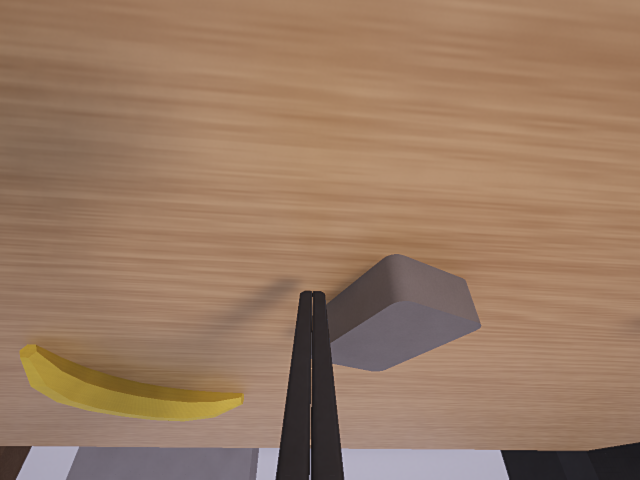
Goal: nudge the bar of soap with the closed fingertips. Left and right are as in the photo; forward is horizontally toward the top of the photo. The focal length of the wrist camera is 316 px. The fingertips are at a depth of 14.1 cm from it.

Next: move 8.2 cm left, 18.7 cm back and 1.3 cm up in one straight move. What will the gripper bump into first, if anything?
Nothing

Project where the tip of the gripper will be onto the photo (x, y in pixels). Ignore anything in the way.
[222, 414]

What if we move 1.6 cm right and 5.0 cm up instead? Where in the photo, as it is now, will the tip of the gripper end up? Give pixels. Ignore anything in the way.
[357, 422]

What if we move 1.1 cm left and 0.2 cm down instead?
[288, 289]

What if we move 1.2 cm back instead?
[313, 306]

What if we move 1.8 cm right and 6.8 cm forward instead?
[371, 170]
